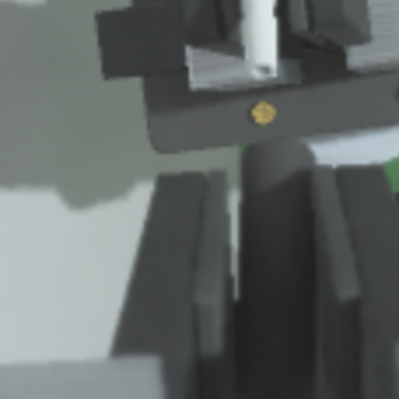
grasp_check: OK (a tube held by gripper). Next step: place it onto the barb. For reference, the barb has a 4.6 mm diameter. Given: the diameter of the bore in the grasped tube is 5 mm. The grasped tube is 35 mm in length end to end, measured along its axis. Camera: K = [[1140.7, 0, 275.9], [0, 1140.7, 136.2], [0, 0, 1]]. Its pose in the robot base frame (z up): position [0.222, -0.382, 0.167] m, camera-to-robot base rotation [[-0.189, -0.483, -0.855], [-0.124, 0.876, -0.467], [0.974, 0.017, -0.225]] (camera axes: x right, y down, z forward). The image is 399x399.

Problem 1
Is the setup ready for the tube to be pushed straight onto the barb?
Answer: Not yet. Swing the tube's rear end 3° right, pivoting on its leading end. Shift the tube 1.6 mm left and 3.5 mm to the near side. Then guide it straight on.
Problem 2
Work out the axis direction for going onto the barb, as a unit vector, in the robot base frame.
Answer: [0.00, -0.99, -0.17]
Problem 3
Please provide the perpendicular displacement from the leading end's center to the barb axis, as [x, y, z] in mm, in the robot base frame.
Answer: [3.7, 0.2, -1.0]
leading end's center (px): (278, 155)
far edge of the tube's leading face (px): (279, 173)
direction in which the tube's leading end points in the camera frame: [0.02, -0.87, 0.49]
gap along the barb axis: 10.4 mm
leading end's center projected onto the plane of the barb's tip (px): (274, 84)
